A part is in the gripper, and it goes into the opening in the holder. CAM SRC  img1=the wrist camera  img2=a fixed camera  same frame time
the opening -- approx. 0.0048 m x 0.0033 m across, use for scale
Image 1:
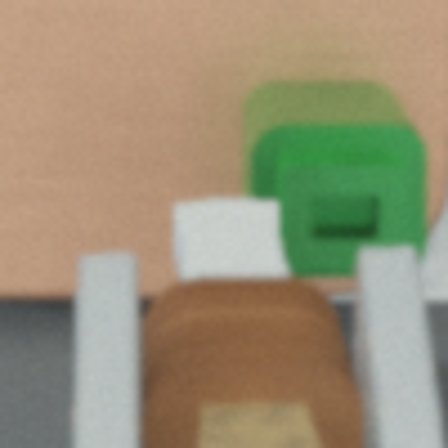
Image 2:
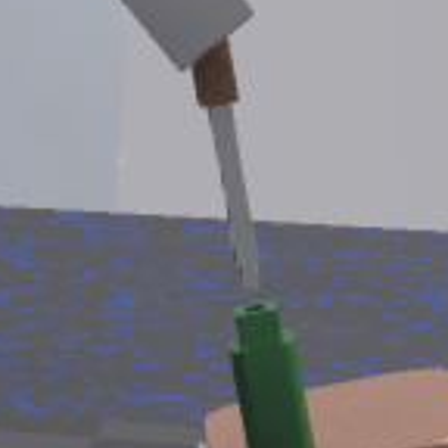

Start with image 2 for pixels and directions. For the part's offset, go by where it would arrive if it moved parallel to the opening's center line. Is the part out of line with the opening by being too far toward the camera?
No
